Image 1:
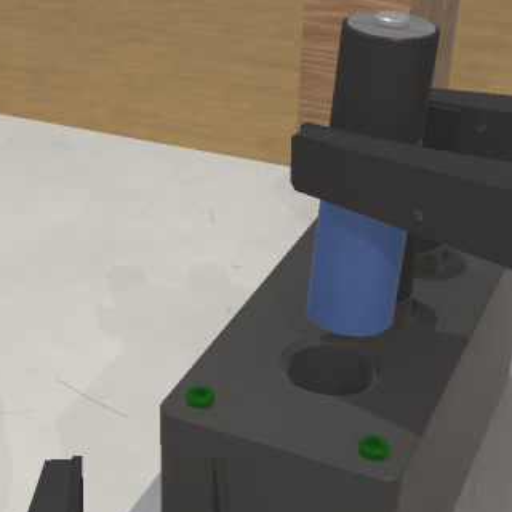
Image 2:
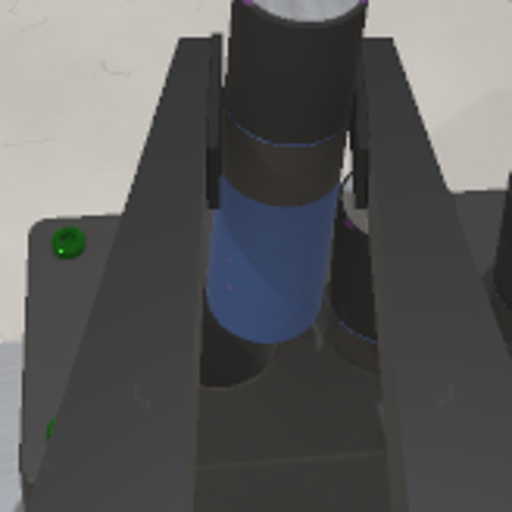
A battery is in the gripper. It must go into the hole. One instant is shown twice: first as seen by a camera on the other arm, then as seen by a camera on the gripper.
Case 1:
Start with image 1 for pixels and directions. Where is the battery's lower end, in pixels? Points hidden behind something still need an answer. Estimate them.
(348, 316)

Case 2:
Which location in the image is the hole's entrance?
(330, 364)

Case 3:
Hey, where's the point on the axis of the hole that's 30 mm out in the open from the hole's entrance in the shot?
(343, 204)

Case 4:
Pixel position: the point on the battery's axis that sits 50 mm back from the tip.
(391, 23)

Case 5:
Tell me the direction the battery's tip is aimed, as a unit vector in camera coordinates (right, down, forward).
[-0.03, 0.88, 0.48]

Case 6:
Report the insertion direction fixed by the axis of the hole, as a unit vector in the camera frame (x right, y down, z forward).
[0.02, 0.87, 0.50]

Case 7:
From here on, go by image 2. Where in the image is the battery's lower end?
(264, 295)

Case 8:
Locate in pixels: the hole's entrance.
(217, 329)

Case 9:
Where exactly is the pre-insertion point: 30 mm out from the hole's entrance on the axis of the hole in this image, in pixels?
(220, 154)

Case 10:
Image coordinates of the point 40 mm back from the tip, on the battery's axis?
(293, 52)

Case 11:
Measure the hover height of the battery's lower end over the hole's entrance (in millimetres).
6.7 mm

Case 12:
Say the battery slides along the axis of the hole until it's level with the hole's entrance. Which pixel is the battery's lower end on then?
(262, 331)

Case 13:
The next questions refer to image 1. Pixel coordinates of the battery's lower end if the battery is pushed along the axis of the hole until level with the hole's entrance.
(345, 349)

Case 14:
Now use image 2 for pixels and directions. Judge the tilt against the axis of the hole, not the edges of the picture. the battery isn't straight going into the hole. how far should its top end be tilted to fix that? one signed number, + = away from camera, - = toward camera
+1.6°

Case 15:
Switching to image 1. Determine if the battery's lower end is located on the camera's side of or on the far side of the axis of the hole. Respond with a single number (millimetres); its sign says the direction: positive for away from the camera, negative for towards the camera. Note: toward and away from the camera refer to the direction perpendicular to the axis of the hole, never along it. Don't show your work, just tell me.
5.1
